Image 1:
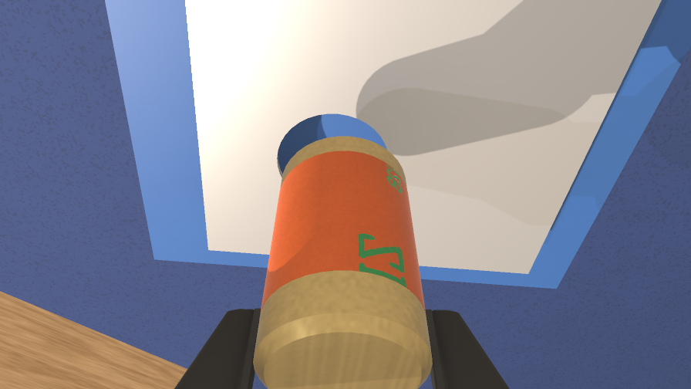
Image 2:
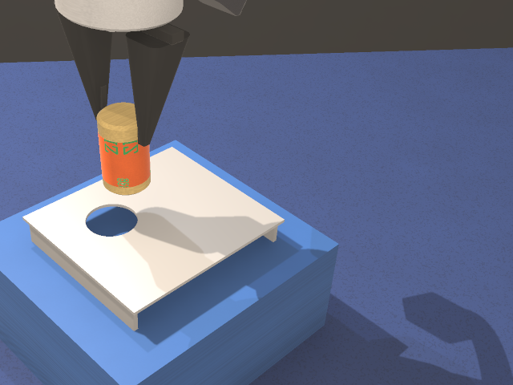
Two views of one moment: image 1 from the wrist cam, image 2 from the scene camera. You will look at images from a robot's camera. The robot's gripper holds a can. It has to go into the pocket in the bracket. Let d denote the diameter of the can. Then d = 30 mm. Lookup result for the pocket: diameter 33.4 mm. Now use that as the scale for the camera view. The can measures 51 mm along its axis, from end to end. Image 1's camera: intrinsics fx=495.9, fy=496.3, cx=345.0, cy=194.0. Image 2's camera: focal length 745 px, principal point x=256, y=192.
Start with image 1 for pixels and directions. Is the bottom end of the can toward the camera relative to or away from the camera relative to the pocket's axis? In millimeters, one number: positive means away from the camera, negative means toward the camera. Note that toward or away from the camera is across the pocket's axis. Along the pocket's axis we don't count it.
-11.8
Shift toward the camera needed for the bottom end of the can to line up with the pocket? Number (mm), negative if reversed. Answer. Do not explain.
-11.8
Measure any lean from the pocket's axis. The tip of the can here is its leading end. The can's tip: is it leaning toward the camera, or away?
toward
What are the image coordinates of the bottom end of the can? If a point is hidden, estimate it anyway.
x=343, y=183
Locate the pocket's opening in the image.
x=332, y=163
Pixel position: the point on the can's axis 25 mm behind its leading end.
x=343, y=259
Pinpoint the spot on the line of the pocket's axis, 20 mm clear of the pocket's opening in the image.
x=331, y=205
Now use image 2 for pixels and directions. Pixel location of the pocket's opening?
x=111, y=219
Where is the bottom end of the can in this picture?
x=127, y=182
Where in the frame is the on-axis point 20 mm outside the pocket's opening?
x=110, y=195
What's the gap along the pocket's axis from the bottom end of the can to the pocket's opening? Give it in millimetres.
25.4 mm
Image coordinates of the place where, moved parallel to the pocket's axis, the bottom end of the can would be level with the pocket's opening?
x=128, y=213
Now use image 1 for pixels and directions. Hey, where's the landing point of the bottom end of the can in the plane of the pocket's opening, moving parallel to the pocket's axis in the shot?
x=344, y=129
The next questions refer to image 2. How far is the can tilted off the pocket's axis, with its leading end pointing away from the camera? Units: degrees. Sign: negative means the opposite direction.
1
